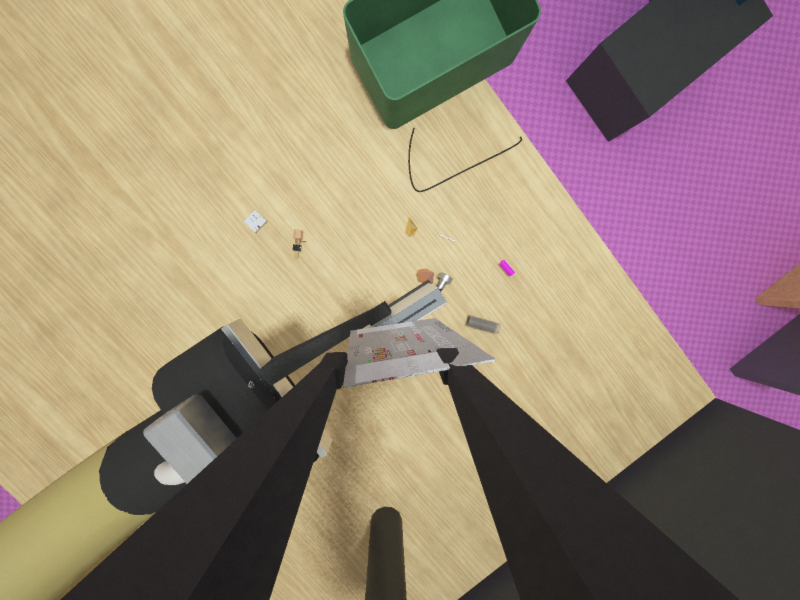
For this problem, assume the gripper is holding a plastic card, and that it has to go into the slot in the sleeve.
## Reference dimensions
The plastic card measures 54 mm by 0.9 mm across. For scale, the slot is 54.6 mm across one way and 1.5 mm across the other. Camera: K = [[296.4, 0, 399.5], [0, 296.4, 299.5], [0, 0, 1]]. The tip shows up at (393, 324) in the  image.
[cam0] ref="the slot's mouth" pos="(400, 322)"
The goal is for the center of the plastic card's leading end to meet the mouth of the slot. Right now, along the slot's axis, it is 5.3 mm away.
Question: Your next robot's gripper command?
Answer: Tilt the plastic card's back end 3.4° left, pivoting on its tip. Roll it 25.2° counterclockwise, as seen from its back end. Shift the plastic card 4.7 mm right. Then guide it straight in.

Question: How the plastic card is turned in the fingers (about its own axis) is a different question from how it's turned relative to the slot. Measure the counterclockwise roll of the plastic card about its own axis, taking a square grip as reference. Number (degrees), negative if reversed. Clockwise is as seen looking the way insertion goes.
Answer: 5.4

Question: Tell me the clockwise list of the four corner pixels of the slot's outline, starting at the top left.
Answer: (365, 343), (434, 299), (435, 301), (366, 345)

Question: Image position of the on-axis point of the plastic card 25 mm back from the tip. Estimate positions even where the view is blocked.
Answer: (398, 333)

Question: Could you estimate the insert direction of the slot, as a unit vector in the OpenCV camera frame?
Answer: [-0.08, -0.15, 0.99]

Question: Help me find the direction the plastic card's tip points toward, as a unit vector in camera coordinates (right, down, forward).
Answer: [-0.13, -0.11, 0.98]

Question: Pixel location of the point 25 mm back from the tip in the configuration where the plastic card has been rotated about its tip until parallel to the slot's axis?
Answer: (396, 335)

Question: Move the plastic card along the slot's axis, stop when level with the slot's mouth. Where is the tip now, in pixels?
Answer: (393, 322)

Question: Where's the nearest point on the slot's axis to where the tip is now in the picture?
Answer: (401, 324)
